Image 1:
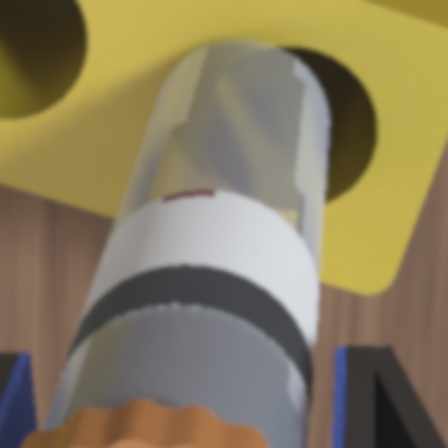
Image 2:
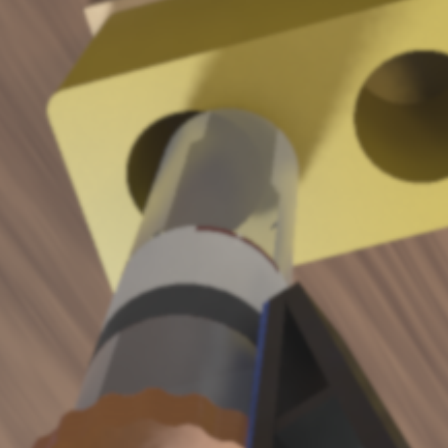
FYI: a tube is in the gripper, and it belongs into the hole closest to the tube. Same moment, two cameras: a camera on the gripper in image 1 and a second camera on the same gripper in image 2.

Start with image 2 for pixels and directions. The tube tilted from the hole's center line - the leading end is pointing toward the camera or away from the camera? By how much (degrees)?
0°

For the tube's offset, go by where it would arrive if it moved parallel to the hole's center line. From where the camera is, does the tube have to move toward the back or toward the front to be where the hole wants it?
back
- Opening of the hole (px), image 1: [291, 129]
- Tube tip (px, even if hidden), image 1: [243, 119]
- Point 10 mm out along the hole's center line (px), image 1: [287, 160]
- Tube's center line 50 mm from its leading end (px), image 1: [205, 308]
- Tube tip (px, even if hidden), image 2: [231, 172]
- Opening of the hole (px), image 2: [195, 176]
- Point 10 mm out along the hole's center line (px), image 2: [188, 200]
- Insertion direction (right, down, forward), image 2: [-0.04, -0.39, 0.92]
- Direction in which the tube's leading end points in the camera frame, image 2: [-0.04, -0.39, 0.92]
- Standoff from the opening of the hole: 2 mm
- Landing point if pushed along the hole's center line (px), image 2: [232, 167]
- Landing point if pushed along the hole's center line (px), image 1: [244, 113]

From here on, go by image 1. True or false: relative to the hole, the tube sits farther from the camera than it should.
False
